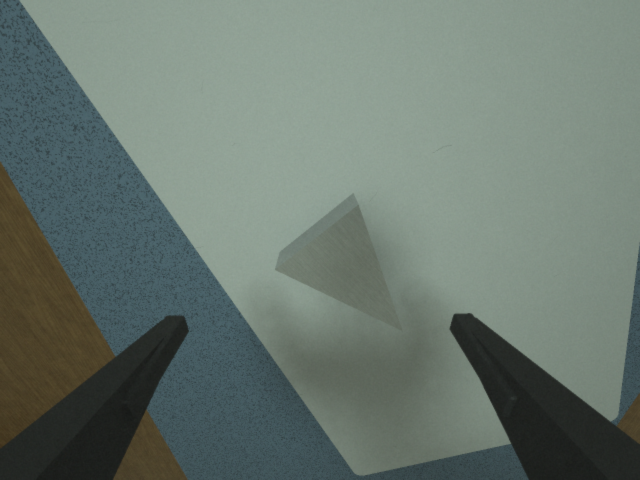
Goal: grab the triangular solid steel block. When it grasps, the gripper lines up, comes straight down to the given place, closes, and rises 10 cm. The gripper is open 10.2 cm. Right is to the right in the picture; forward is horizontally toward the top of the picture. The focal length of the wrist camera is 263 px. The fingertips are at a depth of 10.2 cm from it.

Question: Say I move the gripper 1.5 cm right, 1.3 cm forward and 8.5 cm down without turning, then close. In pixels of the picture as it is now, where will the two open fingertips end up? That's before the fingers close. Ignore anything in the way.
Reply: (264, 214) and (419, 213)

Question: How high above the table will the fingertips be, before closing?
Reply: 1.4 cm

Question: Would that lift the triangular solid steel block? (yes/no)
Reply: no
